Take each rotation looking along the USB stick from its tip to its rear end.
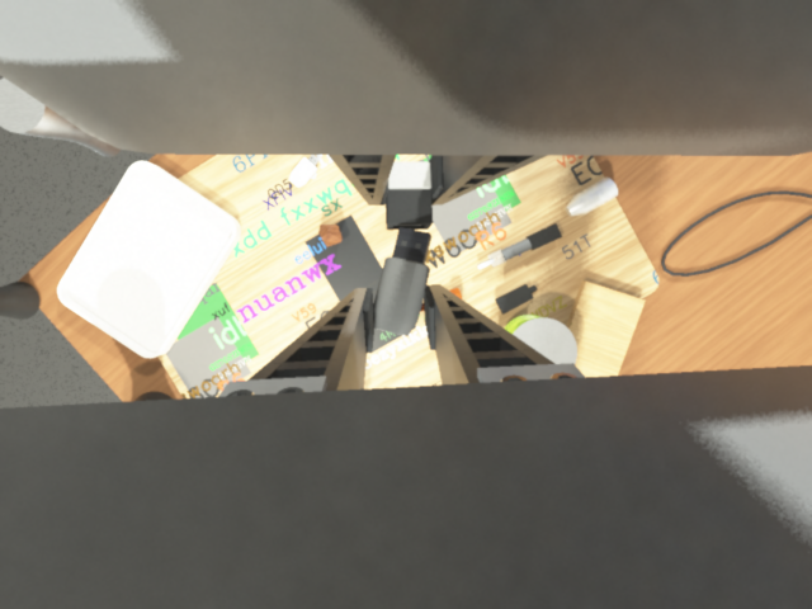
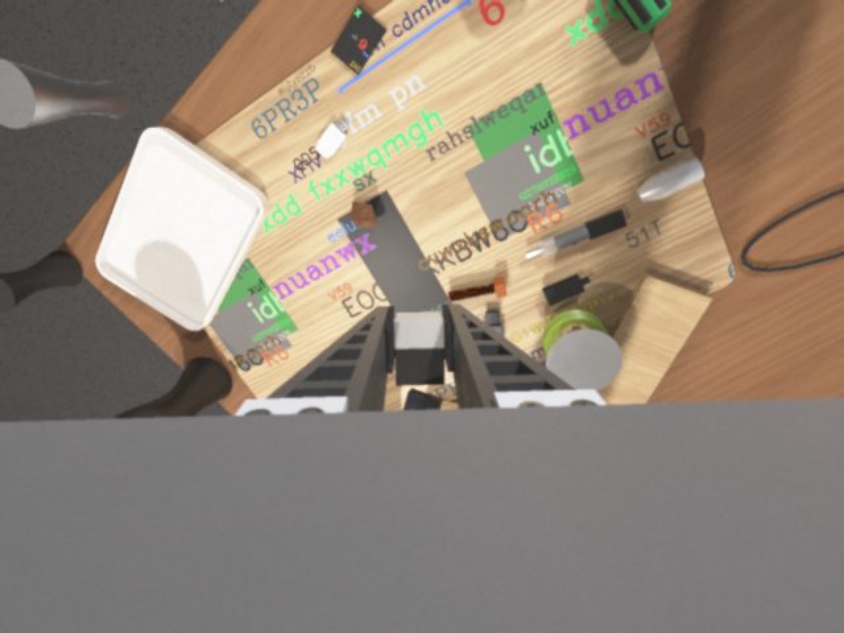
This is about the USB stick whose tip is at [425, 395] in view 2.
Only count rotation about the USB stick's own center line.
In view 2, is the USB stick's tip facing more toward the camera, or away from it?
toward
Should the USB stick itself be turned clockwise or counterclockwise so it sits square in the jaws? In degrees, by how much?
counterclockwise, 12°
